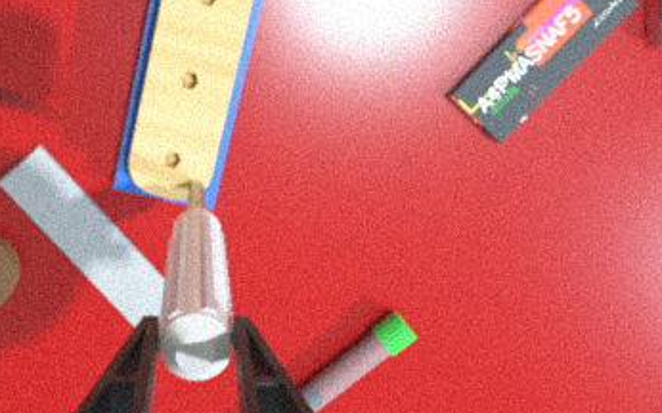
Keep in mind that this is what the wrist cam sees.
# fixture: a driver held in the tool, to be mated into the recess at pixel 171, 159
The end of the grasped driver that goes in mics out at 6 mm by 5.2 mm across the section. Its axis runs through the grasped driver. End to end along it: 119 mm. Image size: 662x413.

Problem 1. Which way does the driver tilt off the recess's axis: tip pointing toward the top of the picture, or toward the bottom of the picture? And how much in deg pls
Up, 0.2 degrees
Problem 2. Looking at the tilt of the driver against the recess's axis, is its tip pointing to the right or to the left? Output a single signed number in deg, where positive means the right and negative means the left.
-0.1
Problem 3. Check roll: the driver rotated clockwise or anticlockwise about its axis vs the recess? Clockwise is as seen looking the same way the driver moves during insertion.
Anticlockwise
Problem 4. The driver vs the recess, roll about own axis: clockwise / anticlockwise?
Anticlockwise
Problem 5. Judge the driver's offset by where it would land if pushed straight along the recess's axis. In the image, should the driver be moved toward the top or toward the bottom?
Top
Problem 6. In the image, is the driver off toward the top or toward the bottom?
Bottom
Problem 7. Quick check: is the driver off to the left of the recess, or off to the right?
It's off to the right.
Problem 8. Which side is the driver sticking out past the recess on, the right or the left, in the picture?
right
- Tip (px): (196, 187)
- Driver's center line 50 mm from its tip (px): (196, 233)
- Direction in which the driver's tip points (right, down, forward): [-0.01, -0.23, 0.97]
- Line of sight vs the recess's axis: 12.6 degrees
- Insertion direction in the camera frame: [-0.01, -0.23, 0.97]
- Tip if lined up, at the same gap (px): (171, 161)
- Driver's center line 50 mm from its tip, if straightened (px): (196, 233)
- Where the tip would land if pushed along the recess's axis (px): (196, 185)
